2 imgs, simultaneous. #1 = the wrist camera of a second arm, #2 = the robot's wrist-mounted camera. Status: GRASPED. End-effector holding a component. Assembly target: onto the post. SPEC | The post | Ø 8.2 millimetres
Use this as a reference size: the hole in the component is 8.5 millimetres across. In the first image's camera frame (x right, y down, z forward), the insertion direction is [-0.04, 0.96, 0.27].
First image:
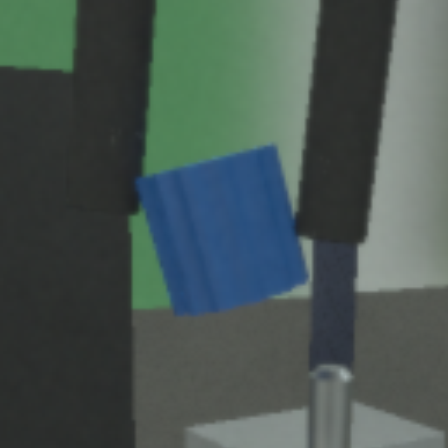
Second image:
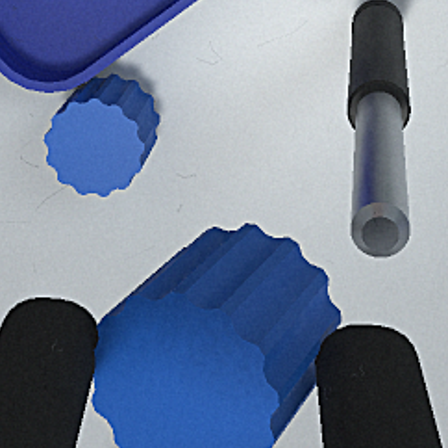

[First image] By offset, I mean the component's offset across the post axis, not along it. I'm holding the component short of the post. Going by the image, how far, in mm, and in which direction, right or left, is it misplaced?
16 mm, left
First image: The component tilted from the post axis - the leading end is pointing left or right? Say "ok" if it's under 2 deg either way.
right
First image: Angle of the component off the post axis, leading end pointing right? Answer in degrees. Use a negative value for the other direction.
+15.8
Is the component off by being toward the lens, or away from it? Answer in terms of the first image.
Toward the lens, 7 mm.
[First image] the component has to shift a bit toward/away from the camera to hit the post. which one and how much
away, 7 mm
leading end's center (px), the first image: (241, 295)
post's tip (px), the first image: (331, 367)
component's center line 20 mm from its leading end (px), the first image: (210, 180)
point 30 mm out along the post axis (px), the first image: (337, 201)
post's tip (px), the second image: (380, 234)
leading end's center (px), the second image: (251, 311)
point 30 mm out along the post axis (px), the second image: (381, 330)
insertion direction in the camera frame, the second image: [0.16, -0.27, 0.95]
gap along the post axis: 14 mm
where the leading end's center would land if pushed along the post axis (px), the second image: (260, 269)
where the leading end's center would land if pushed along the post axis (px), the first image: (240, 373)
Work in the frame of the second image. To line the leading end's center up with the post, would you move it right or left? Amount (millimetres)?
right, 16 mm
